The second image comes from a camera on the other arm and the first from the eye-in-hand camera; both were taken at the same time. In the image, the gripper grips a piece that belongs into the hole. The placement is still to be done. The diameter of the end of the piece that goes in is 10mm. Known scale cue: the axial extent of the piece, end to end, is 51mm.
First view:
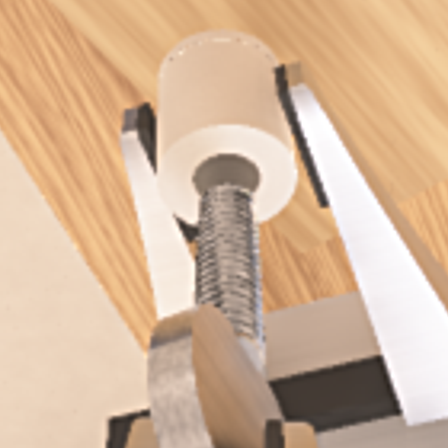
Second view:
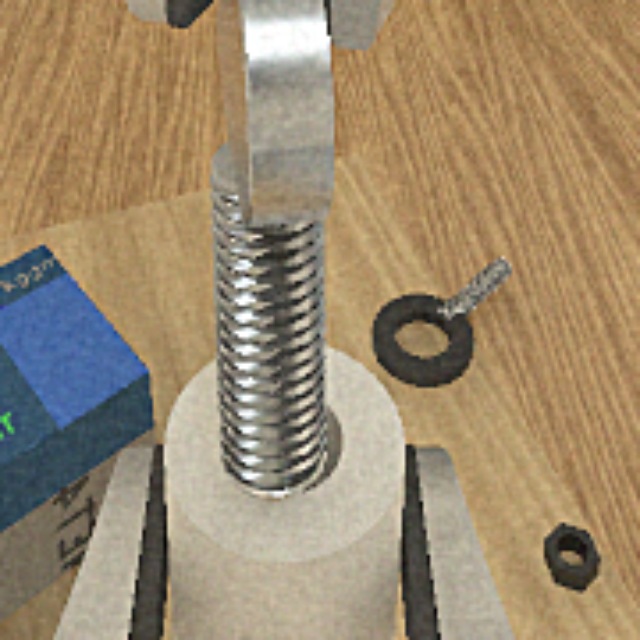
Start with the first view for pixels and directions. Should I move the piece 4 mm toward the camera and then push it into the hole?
No. Tilt the piece's tail end 3 degrees right and 7 degrees away from the camera, pivoting on its tip. Then make that move, and slide it straight in.
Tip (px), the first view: [228, 207]
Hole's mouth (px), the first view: [226, 179]
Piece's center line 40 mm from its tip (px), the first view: [227, 429]
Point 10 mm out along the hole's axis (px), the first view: [230, 227]
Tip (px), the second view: [273, 455]
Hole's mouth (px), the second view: [284, 438]
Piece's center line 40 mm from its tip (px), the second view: [264, 51]
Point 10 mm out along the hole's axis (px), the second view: [285, 358]
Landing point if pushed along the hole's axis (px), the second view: [273, 474]
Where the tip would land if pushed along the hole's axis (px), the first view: [227, 196]
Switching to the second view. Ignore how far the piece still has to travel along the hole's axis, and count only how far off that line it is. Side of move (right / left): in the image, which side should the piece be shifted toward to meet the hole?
Right
